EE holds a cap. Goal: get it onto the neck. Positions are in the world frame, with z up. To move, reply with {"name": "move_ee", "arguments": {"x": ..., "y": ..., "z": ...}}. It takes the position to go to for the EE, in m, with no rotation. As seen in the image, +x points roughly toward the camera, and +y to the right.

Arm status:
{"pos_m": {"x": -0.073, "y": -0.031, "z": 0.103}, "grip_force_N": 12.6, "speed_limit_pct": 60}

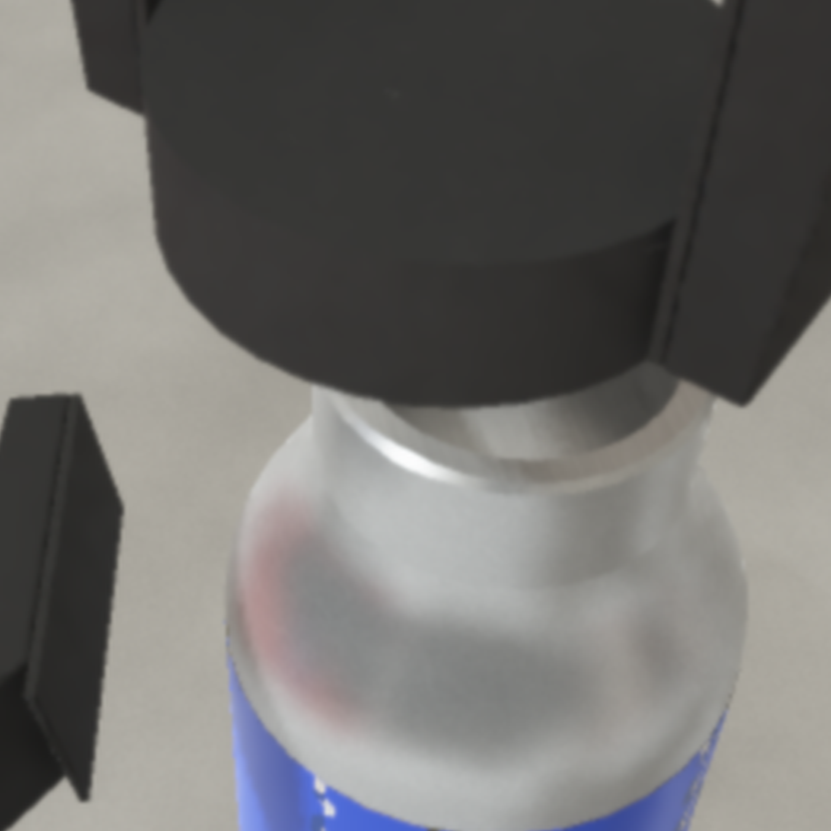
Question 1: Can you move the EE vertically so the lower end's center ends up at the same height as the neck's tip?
{"name": "move_ee", "arguments": {"x": -0.073, "y": -0.031, "z": 0.080}}
